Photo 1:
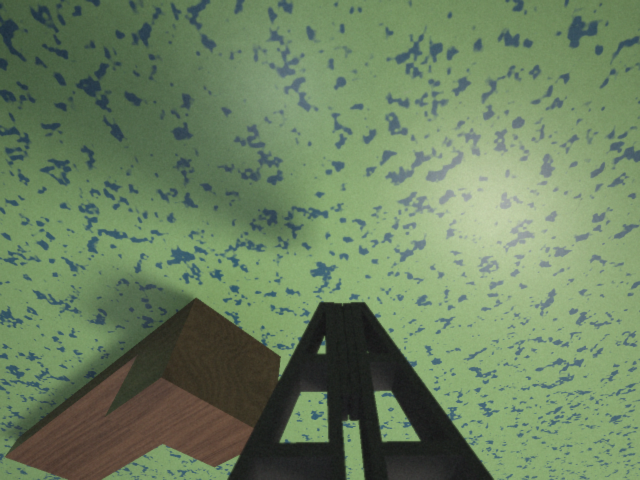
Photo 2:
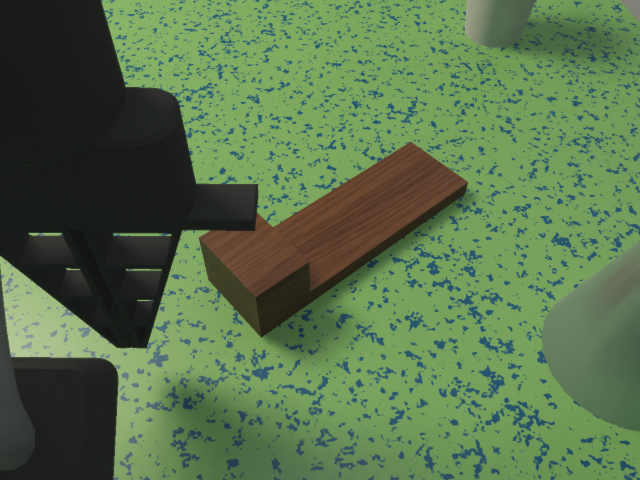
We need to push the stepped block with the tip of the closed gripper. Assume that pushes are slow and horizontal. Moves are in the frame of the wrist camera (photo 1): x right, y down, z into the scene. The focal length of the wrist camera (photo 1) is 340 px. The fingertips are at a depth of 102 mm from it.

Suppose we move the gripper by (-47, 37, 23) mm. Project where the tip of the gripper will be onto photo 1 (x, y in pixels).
(209, 403)

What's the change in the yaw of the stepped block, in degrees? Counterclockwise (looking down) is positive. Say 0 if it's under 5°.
0
